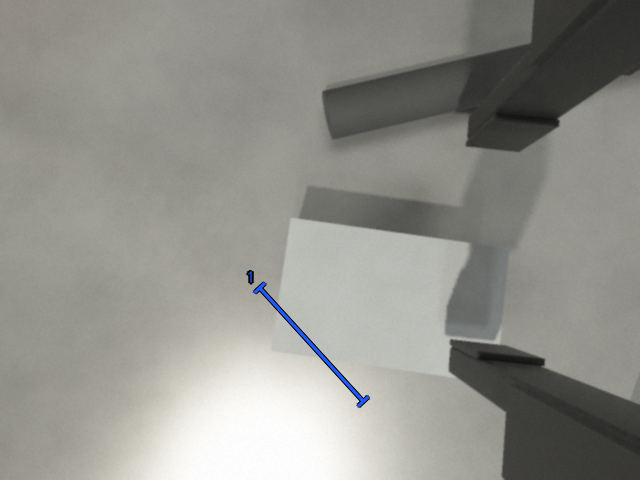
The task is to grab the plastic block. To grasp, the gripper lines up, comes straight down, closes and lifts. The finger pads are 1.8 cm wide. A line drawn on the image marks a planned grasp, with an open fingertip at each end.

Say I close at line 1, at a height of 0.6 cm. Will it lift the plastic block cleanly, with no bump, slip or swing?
No.
